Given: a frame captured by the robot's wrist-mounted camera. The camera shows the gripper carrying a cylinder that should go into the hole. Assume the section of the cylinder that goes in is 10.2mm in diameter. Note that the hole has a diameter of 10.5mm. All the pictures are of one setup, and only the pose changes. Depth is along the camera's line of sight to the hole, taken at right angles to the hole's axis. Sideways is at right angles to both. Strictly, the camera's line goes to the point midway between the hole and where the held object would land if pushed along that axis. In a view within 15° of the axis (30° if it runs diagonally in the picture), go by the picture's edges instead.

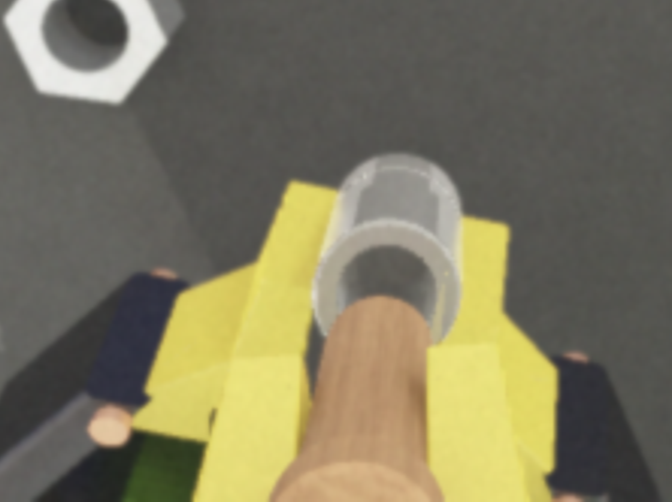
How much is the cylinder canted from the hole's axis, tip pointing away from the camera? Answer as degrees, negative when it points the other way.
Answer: 0.0

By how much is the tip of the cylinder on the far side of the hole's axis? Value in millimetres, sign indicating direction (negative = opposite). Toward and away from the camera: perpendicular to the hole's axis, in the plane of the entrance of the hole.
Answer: 0

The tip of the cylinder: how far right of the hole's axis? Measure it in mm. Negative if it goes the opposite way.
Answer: 0
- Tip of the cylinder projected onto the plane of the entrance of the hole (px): (386, 294)

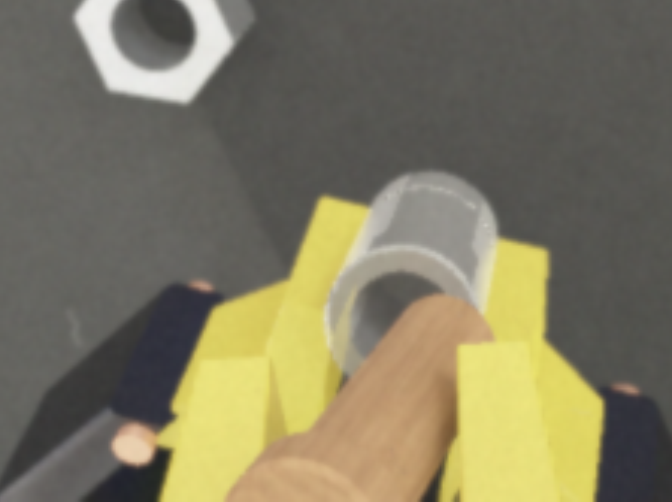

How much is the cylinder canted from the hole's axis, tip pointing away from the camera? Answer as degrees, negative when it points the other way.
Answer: -3.6

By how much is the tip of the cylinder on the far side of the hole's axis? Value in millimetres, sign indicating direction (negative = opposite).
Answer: -1

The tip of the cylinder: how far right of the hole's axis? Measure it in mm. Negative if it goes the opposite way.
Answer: 5
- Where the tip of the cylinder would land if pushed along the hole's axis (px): (453, 325)

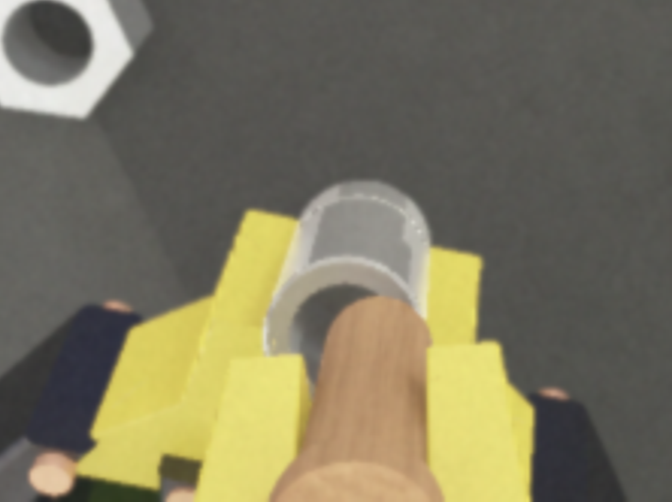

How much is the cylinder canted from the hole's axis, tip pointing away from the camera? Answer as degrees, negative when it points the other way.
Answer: 0.0

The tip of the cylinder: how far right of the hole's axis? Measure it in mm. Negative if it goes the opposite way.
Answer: 4
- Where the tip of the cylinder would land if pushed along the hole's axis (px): (380, 339)

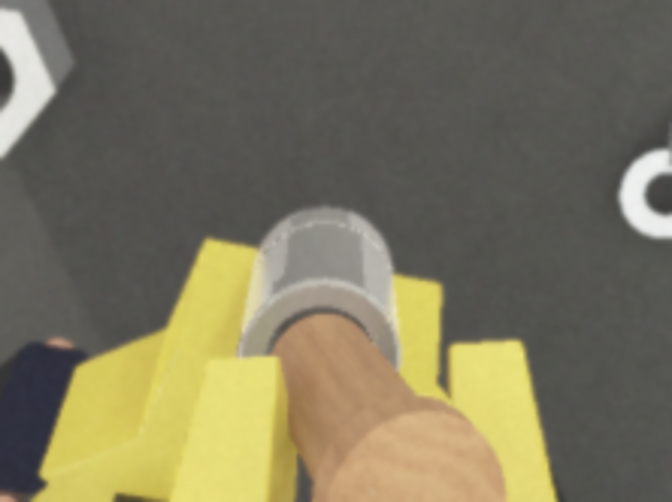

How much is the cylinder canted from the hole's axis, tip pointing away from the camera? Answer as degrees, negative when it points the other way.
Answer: 5.4

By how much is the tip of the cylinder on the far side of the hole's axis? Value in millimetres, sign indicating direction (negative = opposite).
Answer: 0

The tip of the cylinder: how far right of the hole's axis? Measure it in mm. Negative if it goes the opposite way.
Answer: 0
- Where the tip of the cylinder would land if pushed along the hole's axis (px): (318, 363)

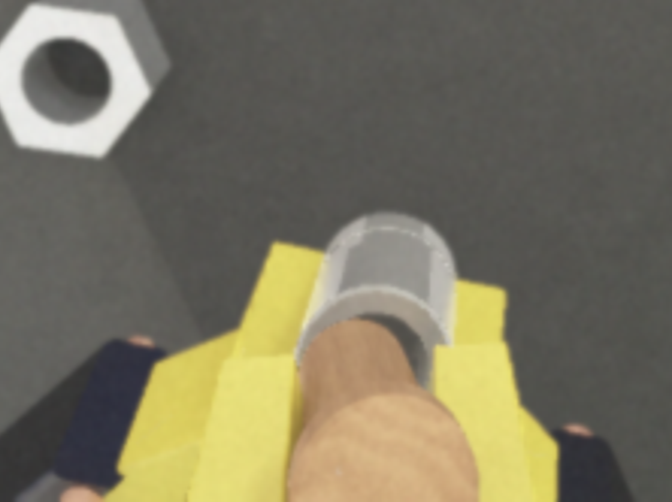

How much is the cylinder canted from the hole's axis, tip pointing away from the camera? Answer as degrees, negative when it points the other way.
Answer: 10.0

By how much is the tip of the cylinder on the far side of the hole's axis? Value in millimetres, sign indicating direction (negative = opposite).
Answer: 0

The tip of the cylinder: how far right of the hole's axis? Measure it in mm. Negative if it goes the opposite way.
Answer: -2
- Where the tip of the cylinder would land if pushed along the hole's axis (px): (354, 362)

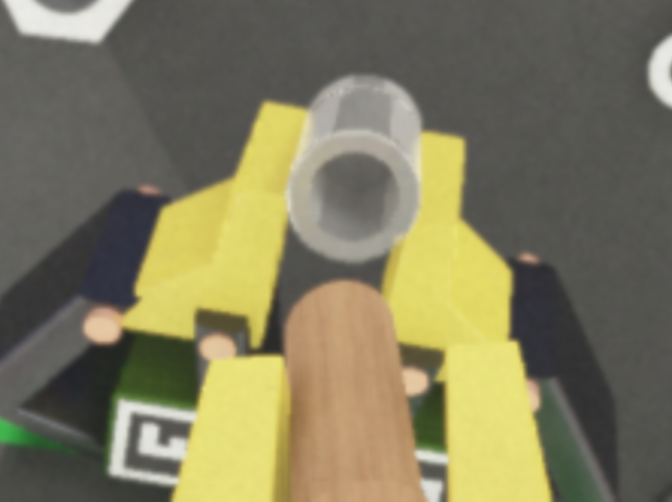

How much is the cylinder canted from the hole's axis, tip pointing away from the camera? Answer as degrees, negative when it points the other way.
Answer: -7.0

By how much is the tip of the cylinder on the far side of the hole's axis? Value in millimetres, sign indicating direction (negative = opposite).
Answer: 2

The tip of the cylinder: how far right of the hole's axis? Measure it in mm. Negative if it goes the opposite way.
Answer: 0
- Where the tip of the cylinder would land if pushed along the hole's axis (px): (354, 214)

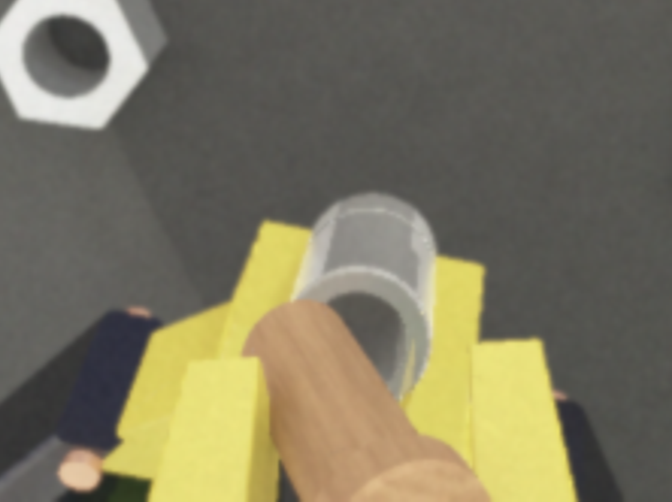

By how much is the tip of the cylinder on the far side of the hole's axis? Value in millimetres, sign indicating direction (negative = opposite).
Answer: -3

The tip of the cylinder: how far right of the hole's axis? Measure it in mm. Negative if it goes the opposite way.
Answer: -6
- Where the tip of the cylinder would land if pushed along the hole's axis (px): (305, 299)

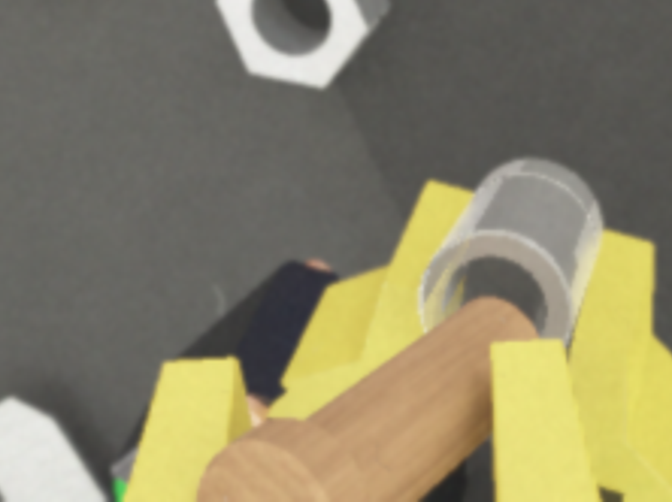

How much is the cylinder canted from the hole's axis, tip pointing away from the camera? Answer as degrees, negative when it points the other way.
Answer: -8.0

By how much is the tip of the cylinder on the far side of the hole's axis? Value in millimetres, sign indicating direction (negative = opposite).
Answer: 1

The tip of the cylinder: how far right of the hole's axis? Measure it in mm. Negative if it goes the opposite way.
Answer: 2
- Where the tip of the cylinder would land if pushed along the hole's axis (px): (510, 326)
